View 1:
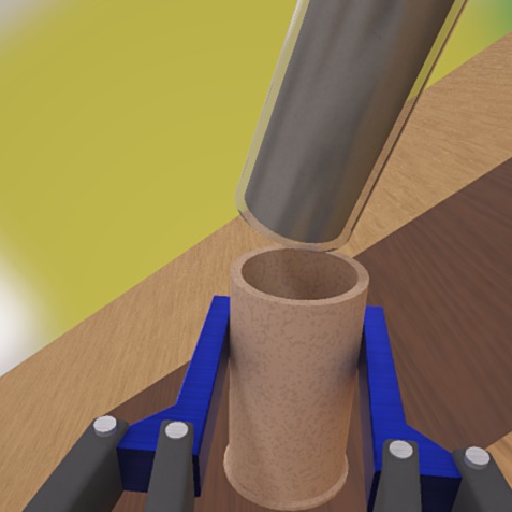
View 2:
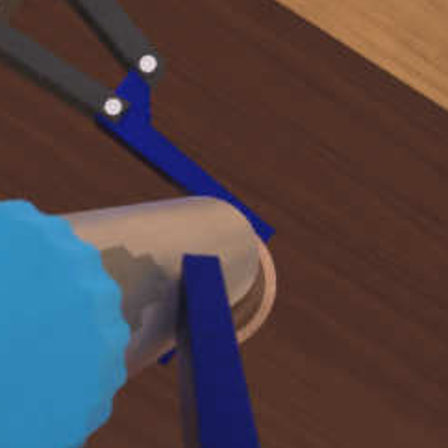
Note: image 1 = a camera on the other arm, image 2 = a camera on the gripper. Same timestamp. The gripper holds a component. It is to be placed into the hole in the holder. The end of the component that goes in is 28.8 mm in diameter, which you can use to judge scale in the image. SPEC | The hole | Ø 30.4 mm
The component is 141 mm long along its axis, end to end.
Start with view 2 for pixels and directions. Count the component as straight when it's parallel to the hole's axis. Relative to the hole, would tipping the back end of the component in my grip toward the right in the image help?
Yes
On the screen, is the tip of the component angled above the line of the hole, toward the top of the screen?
Yes
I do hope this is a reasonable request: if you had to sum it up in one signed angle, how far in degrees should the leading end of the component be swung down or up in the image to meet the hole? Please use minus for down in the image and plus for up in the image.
-6°
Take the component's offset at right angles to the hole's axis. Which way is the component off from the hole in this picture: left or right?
left
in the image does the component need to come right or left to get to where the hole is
right
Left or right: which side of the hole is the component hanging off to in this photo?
left
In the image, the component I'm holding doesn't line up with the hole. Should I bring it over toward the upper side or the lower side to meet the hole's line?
lower
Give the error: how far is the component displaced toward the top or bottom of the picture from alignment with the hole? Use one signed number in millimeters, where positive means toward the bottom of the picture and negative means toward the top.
-6.6 mm
